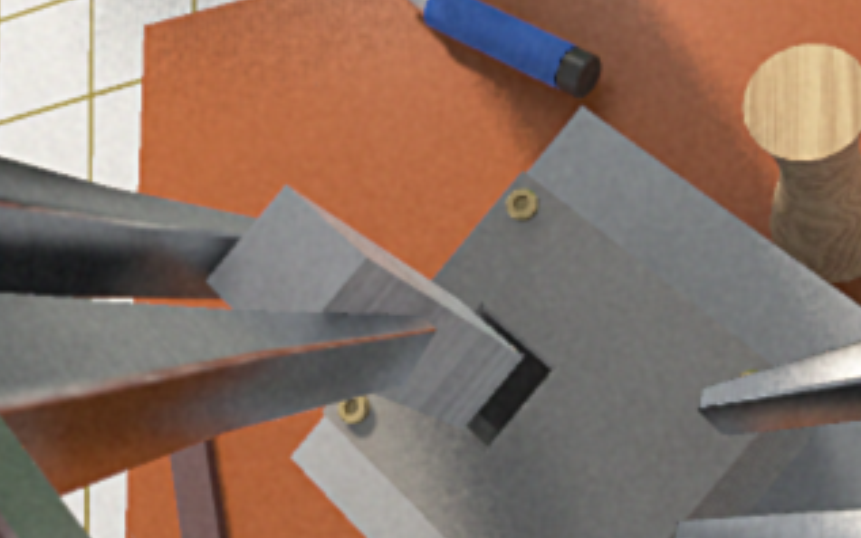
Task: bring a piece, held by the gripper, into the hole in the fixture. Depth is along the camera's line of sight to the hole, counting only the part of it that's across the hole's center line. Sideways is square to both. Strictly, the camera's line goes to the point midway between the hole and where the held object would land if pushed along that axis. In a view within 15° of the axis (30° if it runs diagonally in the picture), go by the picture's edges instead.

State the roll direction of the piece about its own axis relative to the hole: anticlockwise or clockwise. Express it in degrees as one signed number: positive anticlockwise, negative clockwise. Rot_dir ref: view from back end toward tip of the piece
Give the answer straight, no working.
0
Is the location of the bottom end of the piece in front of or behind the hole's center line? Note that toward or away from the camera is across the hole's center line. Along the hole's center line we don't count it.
In front
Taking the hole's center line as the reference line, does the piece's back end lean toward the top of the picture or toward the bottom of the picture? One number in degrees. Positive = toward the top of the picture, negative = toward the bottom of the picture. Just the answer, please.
0
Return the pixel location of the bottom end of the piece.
[461, 363]
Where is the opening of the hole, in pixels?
[484, 376]
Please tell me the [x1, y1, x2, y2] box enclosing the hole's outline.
[419, 309, 550, 446]
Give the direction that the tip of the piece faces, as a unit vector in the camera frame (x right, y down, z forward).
[0.32, 0.25, 0.91]
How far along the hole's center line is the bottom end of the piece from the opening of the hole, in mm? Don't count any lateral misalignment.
14.5 mm
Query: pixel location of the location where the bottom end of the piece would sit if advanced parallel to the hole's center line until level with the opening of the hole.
[489, 378]
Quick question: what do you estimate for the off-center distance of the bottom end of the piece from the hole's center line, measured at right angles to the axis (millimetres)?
1.1
